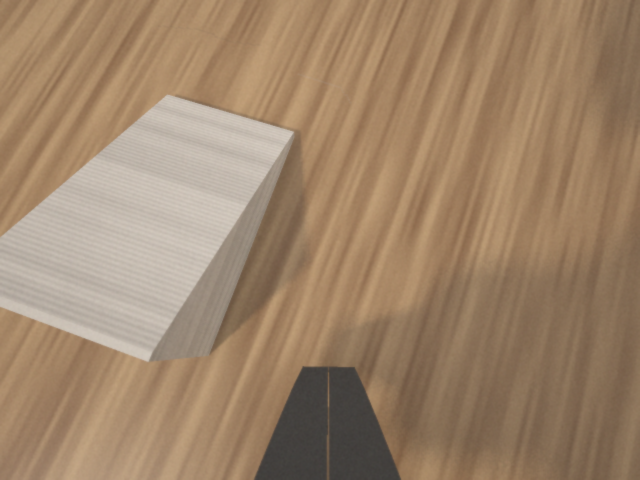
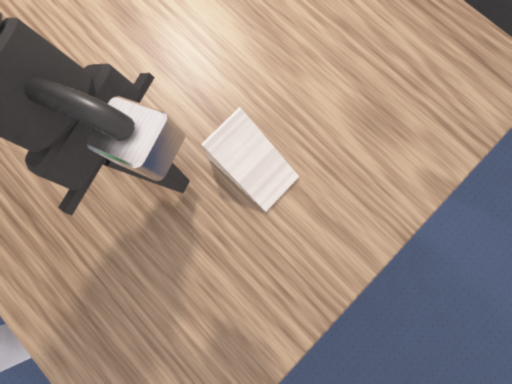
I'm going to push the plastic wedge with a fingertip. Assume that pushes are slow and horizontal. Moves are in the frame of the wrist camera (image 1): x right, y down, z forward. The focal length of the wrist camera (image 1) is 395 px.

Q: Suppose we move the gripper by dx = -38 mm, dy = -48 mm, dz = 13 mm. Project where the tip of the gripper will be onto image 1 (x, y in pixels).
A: (203, 204)

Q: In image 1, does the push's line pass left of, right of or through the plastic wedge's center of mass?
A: Right of it

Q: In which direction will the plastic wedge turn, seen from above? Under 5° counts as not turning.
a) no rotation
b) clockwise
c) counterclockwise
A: c

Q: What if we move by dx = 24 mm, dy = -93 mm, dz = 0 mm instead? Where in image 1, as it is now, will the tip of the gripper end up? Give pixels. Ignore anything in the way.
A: (414, 36)

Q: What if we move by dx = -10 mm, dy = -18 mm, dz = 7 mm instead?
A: (293, 301)

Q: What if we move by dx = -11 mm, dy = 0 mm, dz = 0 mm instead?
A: (287, 373)

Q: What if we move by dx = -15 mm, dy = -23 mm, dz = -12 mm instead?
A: (266, 296)

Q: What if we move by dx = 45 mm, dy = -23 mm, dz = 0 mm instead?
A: (492, 290)

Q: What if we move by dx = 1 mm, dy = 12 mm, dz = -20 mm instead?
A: (335, 457)

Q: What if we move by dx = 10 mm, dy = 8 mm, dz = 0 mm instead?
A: (366, 402)
